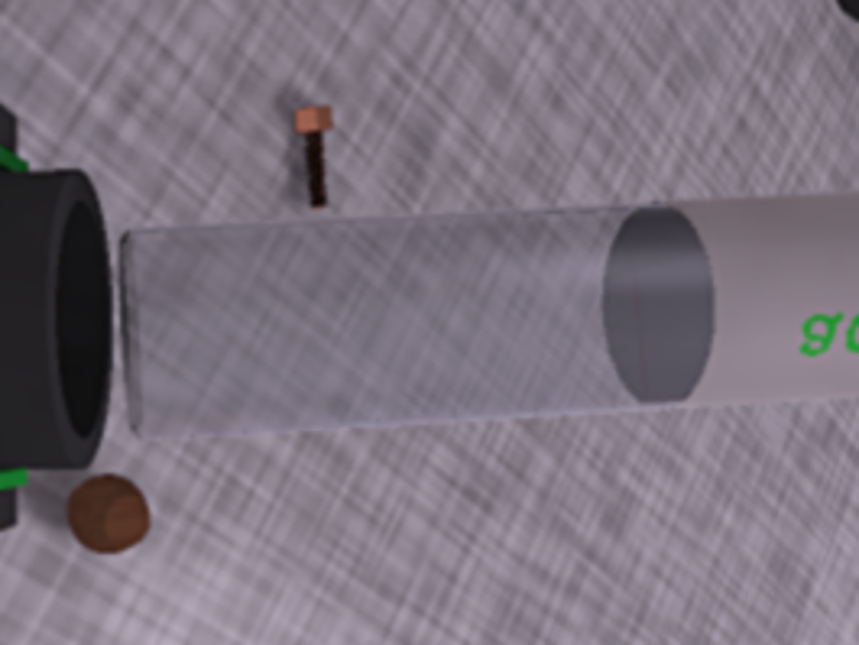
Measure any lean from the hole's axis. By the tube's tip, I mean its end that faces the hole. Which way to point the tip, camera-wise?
Away from the camera.
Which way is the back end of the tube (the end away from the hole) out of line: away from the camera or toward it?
Away from the camera
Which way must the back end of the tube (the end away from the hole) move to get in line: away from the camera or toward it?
Toward it
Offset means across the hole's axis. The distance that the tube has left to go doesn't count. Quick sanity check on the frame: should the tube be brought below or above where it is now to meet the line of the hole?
Above
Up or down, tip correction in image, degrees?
Up 3°
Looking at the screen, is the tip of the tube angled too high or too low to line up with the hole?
Too low
